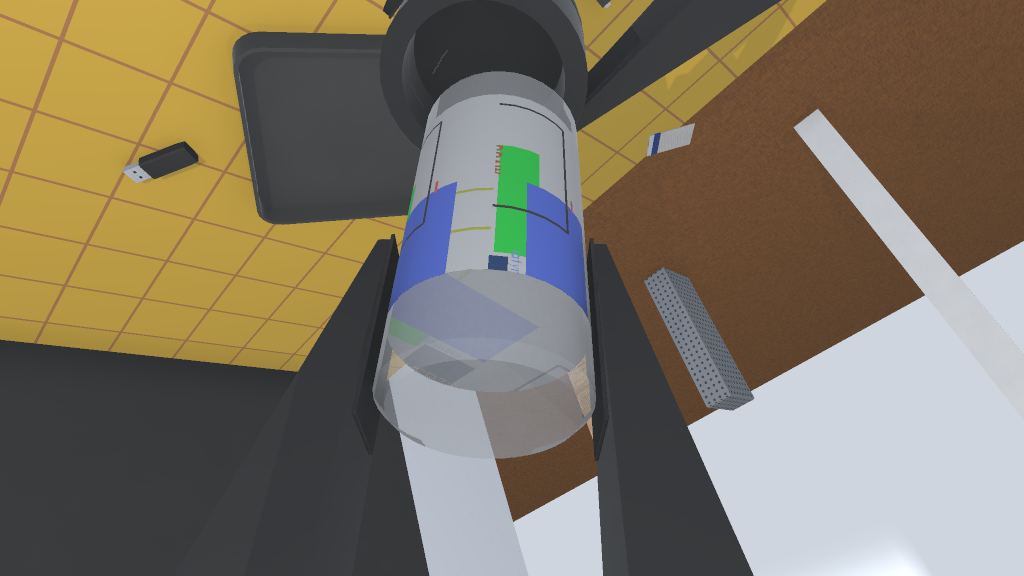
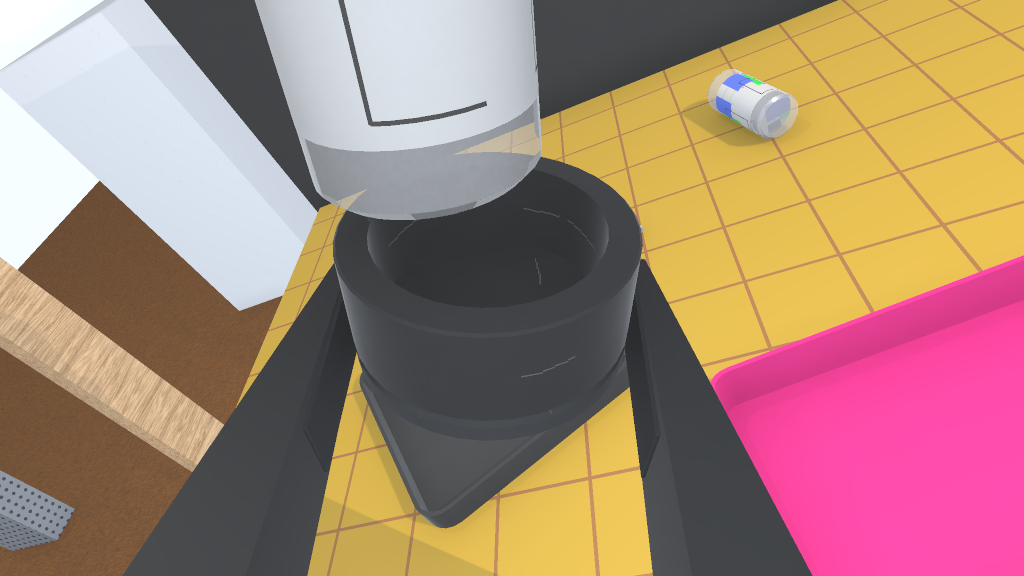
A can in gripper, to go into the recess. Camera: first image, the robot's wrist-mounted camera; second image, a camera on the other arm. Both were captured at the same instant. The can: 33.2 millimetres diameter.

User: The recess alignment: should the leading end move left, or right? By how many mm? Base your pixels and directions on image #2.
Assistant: Right, 8.0 mm
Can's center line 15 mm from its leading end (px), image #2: [411, 65]
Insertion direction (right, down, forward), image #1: [0.04, -0.67, 0.74]
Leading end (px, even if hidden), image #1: [501, 135]
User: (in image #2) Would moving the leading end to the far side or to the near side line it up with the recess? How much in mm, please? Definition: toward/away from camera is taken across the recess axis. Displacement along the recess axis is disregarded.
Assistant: Near side, 3.9 mm
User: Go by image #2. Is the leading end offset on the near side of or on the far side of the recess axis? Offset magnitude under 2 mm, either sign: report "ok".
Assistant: Far side
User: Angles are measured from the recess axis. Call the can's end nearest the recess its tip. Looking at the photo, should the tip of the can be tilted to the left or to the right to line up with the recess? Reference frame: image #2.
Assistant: To the left.
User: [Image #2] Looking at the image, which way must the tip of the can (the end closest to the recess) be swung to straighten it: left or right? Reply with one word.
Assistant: left
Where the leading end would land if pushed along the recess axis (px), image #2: [435, 214]
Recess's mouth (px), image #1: [483, 86]
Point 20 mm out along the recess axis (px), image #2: [484, 100]
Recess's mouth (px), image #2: [488, 225]
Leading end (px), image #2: [430, 169]
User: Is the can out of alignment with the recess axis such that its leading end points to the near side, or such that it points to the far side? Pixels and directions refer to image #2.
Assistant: Near side
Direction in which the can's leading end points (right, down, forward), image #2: [0.09, 0.80, 0.60]
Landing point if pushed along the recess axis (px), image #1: [503, 118]
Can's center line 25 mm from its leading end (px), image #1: [496, 211]
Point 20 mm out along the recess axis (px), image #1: [475, 128]
